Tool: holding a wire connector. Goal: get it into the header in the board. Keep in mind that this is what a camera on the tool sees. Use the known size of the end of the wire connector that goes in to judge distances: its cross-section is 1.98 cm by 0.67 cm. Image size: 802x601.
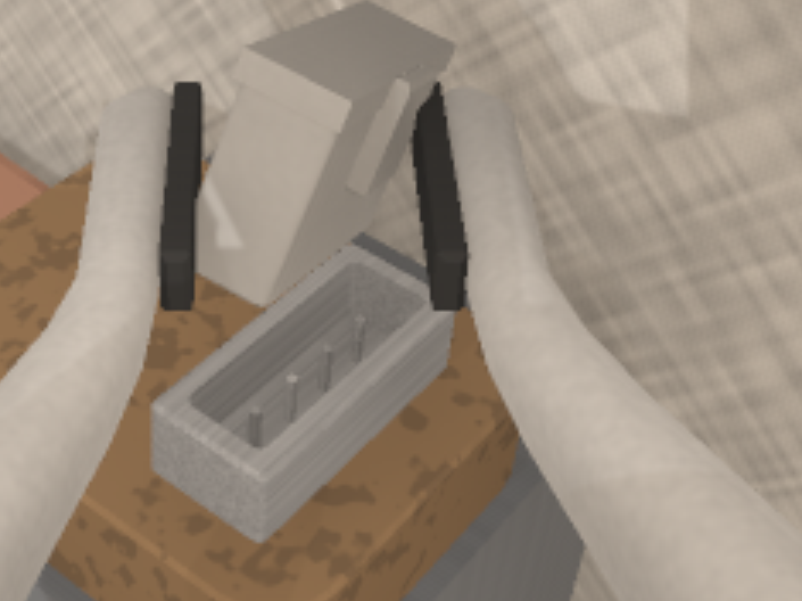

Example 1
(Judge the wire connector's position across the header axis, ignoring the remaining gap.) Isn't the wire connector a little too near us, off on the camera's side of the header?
Yes
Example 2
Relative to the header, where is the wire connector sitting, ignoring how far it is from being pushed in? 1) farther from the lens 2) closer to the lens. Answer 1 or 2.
2
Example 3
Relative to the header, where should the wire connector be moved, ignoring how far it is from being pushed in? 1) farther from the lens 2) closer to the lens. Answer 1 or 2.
1
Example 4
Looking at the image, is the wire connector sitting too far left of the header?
Yes
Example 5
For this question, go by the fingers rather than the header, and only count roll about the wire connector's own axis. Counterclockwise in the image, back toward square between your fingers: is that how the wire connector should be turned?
Yes
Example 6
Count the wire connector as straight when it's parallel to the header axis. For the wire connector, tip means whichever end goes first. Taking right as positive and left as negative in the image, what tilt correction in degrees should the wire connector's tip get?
17°
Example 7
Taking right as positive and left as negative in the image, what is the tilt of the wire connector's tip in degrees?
-17°
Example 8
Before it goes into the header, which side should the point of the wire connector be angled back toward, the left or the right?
It should be angled back toward the right.
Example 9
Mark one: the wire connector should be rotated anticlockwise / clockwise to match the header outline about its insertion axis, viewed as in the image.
clockwise
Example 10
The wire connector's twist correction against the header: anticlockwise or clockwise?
The twist correction is clockwise.
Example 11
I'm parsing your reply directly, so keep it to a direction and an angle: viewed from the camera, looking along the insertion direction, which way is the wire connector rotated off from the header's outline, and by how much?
counterclockwise 12°
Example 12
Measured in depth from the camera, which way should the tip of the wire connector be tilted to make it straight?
Away from the camera
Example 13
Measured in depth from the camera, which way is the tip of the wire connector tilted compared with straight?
Toward the camera
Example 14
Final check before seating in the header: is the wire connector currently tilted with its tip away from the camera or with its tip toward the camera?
It is tilted with its tip 16° toward the camera.
